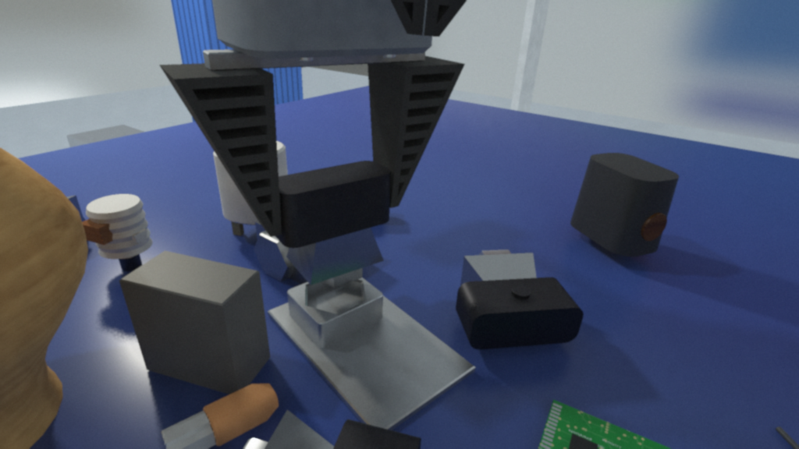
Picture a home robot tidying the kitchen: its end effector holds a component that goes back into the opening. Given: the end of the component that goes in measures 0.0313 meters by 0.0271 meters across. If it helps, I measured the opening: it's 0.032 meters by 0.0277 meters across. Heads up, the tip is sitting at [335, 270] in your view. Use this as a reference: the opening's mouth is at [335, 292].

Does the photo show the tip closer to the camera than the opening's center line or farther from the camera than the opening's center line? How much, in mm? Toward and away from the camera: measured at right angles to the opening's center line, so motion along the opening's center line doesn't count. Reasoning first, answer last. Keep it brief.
Tip at [335, 270], opening at [335, 292]
Gap along the axis ≈ 8.5 mm
Pushed straight in, it lands at [335, 284]
Its miss has a component of 8.3 px farther from the camera
Scale that way ≈ 1.16 px/mm
Offset = 8.3 / 1.16 = 7.2 mm
Answer: Farther, 7.2 mm
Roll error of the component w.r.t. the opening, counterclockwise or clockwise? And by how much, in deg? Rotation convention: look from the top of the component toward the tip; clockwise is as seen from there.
Clockwise, 5°
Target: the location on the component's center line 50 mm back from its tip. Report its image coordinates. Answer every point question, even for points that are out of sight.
[332, 178]
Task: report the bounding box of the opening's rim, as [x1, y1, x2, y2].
[307, 275, 364, 311]
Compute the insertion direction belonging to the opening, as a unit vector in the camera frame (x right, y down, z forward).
[-0.04, 0.89, 0.46]
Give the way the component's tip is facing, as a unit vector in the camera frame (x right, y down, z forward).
[-0.04, 0.89, 0.46]
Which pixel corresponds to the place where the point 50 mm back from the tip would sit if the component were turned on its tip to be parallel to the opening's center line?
[332, 178]
